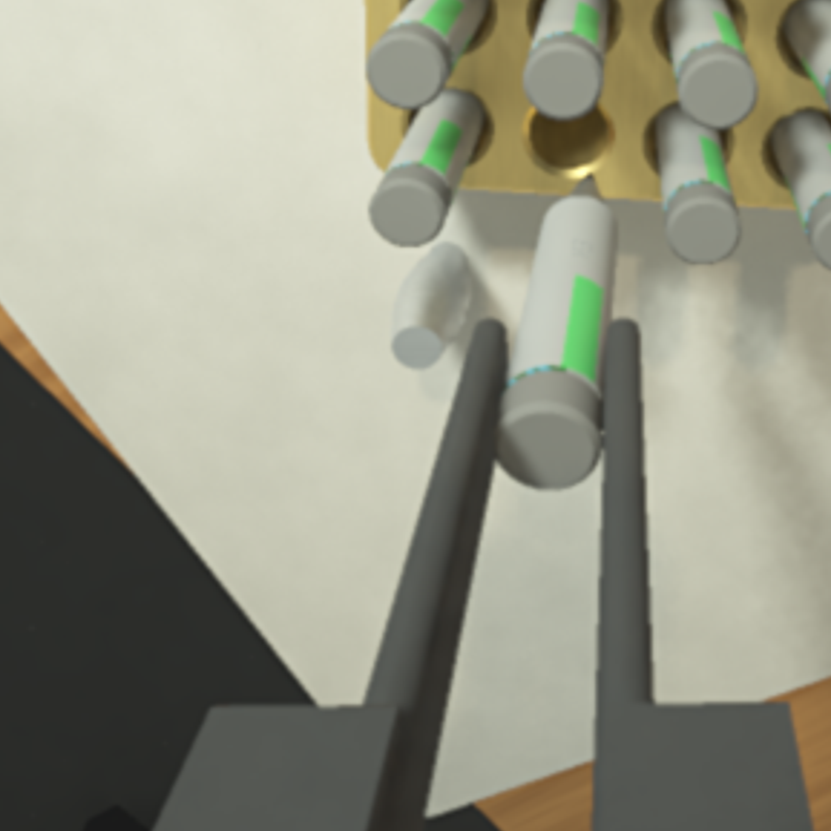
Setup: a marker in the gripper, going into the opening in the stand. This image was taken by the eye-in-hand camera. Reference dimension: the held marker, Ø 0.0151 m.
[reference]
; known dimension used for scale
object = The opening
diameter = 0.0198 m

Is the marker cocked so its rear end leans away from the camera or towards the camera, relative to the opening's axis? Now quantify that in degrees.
away, 1.3 deg
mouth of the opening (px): x=568, y=135
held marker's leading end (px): x=589, y=174
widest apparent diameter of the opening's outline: 81 px
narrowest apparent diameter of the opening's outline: 75 px
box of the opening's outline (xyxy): [528, 96, 608, 172]
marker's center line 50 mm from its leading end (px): x=570, y=293
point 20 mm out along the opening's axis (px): x=563, y=167
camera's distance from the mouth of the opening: 24.1 cm
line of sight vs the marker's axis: 24.9 deg
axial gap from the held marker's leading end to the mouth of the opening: 22 mm
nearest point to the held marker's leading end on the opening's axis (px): x=563, y=170
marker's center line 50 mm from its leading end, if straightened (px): x=580, y=288
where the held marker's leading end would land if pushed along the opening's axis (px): x=592, y=138
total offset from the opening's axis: 6 mm
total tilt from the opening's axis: 2.2 deg
